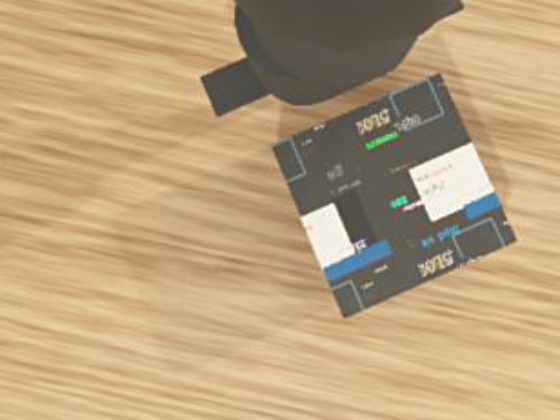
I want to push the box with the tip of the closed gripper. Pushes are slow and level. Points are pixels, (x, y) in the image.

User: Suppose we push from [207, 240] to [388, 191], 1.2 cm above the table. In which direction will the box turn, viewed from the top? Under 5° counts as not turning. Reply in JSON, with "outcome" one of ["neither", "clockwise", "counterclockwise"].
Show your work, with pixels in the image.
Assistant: In the image, it goes mostly right.
The center of mass is at [387, 192].
The push's line passes through the center of mass.
Pushing right, through the center of mass, slides it with almost no turn.
Answer: {"outcome": "neither"}
